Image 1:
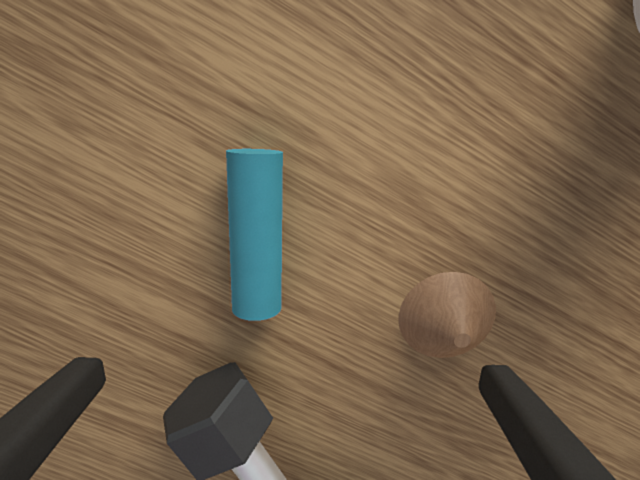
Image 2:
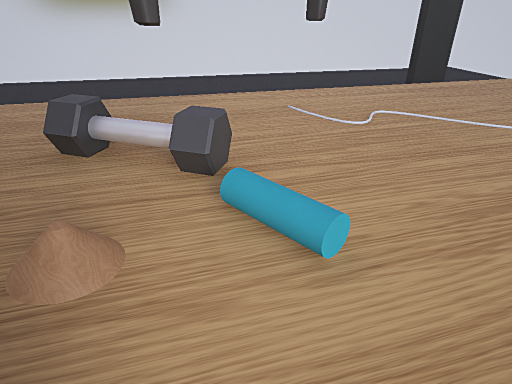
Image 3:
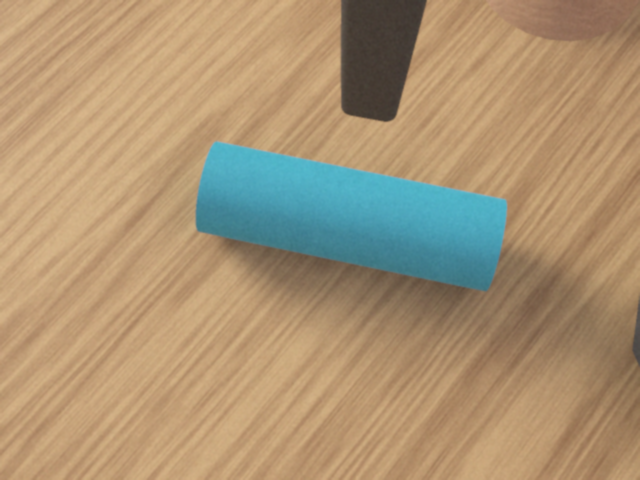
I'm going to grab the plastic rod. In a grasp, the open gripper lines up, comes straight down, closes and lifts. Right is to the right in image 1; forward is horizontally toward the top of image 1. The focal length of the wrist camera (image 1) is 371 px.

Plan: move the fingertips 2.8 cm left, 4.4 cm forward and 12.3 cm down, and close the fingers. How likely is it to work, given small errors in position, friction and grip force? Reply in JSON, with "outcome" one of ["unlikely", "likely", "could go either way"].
{"outcome": "likely"}
